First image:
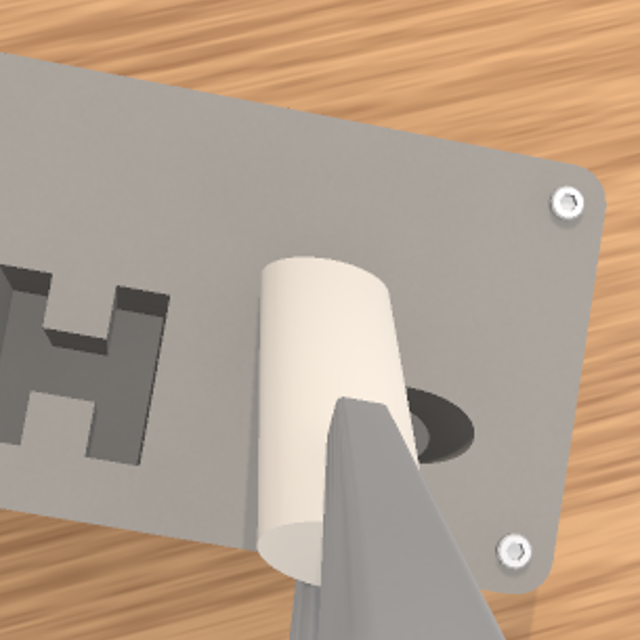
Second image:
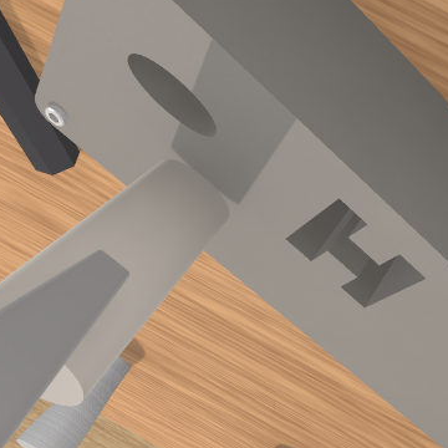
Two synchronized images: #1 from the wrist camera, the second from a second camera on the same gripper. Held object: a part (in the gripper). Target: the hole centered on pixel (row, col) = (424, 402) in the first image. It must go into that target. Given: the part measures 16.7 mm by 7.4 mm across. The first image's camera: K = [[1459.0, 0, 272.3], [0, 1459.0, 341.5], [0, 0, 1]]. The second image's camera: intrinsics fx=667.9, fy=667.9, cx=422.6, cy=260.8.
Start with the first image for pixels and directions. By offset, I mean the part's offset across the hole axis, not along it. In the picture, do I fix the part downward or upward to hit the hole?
Fix it downward in the picture.

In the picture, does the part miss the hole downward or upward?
It misses upward in the picture.

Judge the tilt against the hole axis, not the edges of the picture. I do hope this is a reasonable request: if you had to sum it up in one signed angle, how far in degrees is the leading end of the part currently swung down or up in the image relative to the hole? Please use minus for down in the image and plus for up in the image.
+32°

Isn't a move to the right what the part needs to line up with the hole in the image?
Yes

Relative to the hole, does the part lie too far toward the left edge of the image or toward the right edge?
It lies too far toward the left edge.

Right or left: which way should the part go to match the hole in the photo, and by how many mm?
Right, 10.5 mm

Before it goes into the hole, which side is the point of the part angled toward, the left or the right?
It's angled toward the right.
